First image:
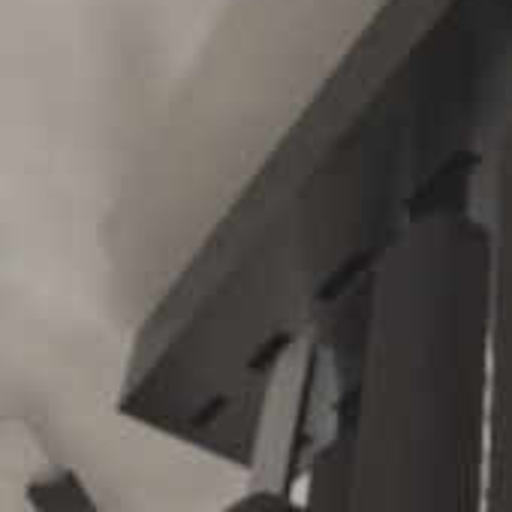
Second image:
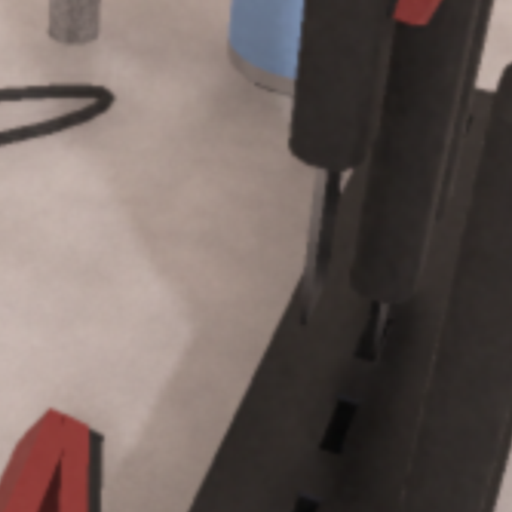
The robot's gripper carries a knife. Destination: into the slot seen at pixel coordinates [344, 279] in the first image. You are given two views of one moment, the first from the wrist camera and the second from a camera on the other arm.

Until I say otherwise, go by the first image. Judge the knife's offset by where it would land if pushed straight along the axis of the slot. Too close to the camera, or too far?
Too close.

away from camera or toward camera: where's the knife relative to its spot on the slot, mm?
toward camera, 8 mm

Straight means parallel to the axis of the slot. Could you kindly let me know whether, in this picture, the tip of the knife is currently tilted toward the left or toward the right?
The tip is tilted toward the right.

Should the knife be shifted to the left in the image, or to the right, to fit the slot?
It should be shifted to the right.
